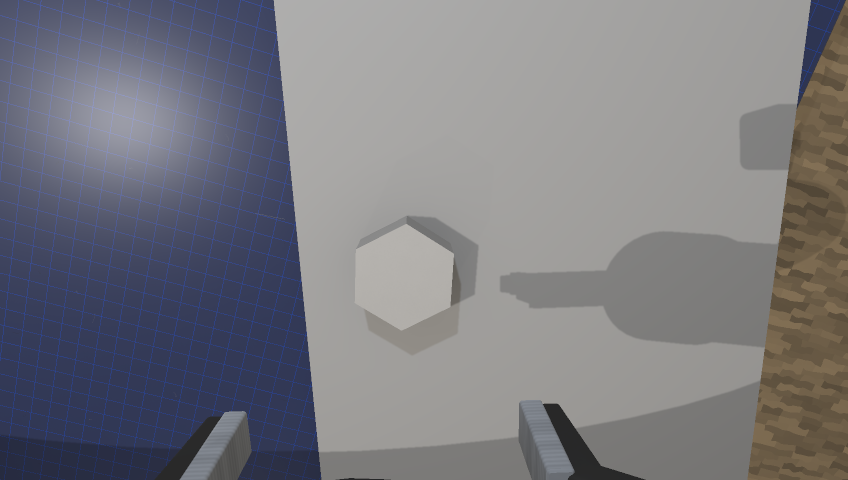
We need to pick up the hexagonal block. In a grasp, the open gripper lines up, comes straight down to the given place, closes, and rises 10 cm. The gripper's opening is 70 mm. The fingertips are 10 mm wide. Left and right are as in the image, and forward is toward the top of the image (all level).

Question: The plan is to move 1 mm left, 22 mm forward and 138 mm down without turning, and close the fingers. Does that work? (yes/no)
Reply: no

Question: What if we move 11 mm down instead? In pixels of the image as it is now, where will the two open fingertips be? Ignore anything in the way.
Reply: [262, 408] and [510, 398]

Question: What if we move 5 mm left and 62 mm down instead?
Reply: [289, 332] and [470, 326]

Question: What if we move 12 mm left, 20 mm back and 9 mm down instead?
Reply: [222, 475] and [465, 465]

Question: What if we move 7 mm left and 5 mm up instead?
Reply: [215, 444] and [496, 433]

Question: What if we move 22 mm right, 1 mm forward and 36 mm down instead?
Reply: [352, 360] and [561, 352]

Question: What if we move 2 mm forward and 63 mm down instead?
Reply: [303, 327] and [483, 320]
